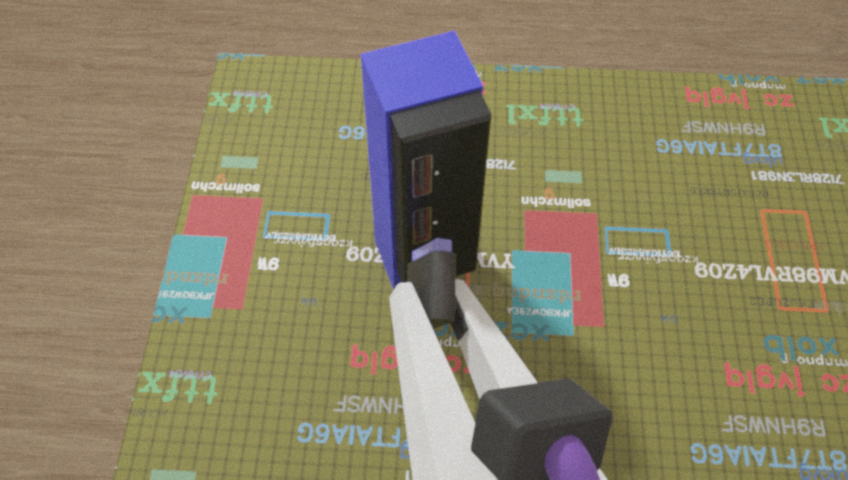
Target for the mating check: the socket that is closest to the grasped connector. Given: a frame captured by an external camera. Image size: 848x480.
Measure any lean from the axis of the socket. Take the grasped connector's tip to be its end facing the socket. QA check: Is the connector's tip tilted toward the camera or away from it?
The tip is tilted 13° toward the camera.
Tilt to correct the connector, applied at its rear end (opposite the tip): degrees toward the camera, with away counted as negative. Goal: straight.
13°
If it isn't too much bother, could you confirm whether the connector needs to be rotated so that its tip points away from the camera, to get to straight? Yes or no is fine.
Yes
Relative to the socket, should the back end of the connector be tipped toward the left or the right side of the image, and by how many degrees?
Toward the right side, 23 degrees
